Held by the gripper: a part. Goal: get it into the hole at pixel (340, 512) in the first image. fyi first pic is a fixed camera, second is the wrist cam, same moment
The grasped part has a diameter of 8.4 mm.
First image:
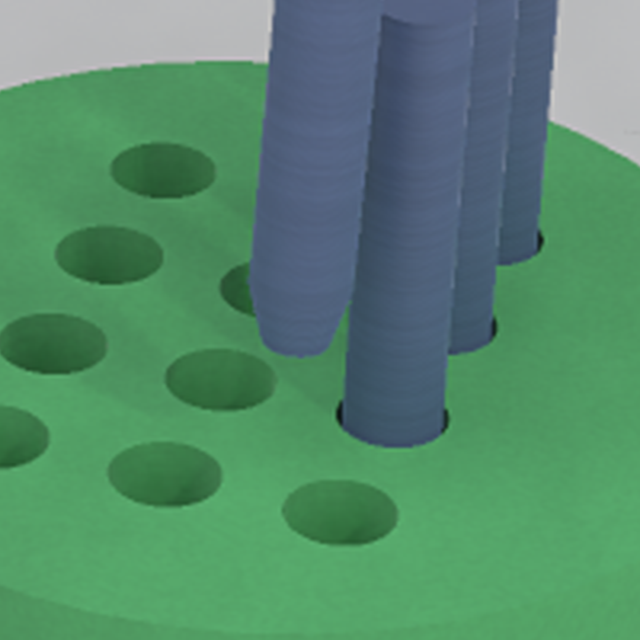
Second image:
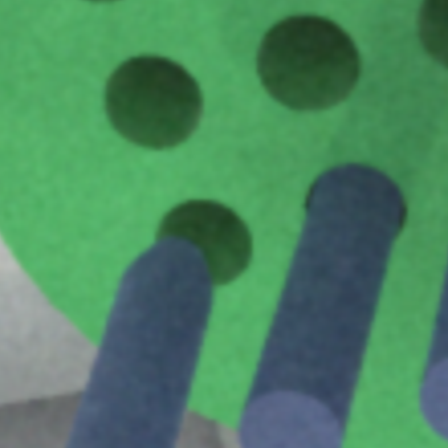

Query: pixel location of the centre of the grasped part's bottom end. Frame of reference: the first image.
[295, 339]

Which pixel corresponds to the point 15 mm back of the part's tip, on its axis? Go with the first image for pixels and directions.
[311, 176]

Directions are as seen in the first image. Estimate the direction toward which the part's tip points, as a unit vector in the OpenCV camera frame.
[-0.06, 0.84, 0.54]

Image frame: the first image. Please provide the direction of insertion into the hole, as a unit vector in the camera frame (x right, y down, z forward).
[-0.03, 0.82, 0.58]

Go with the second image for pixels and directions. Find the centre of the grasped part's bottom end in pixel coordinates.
[174, 265]

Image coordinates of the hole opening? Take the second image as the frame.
[204, 244]

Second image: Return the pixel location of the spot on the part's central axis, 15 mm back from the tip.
[149, 349]

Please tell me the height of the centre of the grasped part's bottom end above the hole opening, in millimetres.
14.6

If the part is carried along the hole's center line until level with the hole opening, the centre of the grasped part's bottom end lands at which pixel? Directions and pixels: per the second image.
[203, 192]

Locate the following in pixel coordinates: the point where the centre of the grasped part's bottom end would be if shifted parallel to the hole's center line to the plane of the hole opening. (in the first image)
[286, 488]

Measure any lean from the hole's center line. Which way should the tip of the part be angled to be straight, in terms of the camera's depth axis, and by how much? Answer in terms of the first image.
Away from the camera, 2°

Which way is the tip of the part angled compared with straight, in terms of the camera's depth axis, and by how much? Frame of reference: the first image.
Toward the camera, 2°

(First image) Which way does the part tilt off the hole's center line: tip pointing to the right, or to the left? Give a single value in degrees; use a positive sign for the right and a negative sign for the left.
-2

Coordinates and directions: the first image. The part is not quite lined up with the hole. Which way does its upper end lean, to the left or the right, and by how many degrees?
To the right, 2°

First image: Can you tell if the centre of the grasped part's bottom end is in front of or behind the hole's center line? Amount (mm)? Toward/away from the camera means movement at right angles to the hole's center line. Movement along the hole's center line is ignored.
3.0 mm behind

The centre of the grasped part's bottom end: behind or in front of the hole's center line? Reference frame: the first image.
Behind

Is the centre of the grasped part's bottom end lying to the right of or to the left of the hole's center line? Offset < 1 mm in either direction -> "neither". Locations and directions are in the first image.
Left

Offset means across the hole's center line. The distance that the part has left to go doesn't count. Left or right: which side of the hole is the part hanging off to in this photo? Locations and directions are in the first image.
left

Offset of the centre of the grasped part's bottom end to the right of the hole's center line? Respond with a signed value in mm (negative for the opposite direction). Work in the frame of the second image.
-1.8

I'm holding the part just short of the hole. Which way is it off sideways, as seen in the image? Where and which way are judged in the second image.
Left.
